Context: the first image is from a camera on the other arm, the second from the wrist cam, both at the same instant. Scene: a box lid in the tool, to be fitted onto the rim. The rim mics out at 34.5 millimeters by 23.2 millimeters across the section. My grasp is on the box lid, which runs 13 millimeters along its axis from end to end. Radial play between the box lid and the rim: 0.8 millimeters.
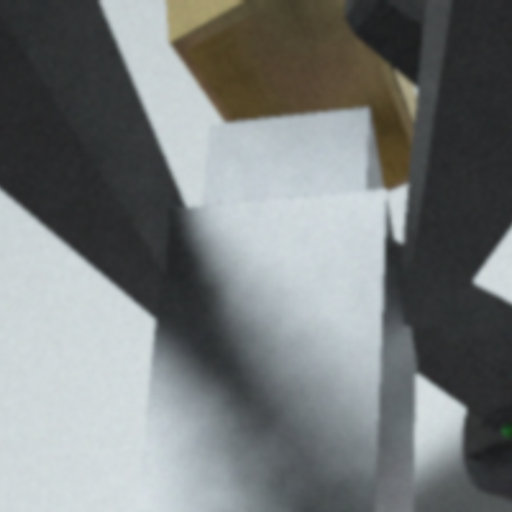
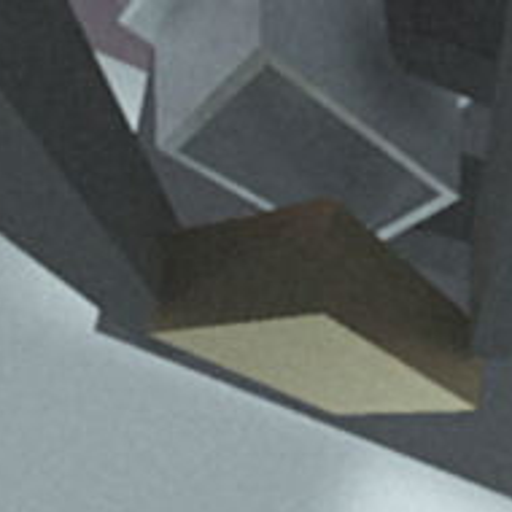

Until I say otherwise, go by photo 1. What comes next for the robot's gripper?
Tilt the box lid's tail end 8° to the right and 2° toward the viewer, pivoting on its leading end. Roll it 13° anticlockwise, as seen from its tail end. Move the box lid 1 mm to the right and 4 mm away from the viewer. Then slide it straight on.
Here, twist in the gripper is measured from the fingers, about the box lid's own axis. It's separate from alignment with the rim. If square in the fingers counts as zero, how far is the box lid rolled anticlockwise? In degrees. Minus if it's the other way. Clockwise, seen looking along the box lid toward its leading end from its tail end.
+31
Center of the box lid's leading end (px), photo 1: (317, 118)
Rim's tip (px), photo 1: (317, 211)
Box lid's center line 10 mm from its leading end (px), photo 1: (311, 68)
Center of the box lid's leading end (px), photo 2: (338, 285)
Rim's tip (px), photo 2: (316, 173)
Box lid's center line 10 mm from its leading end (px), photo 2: (331, 357)
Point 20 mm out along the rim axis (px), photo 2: (316, 317)
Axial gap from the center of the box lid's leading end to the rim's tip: 14 mm
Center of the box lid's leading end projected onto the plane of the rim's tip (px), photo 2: (337, 186)
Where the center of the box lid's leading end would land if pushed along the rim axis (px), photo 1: (313, 193)
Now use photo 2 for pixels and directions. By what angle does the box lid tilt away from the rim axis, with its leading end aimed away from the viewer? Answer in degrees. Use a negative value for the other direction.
-7
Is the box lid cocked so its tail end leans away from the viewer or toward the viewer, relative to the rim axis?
Away
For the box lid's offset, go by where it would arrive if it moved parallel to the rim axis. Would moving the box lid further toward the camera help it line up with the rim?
Yes
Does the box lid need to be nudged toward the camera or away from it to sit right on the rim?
Toward it
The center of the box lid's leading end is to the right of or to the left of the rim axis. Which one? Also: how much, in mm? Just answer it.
3 mm right
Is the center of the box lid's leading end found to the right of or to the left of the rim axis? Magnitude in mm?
3 mm right
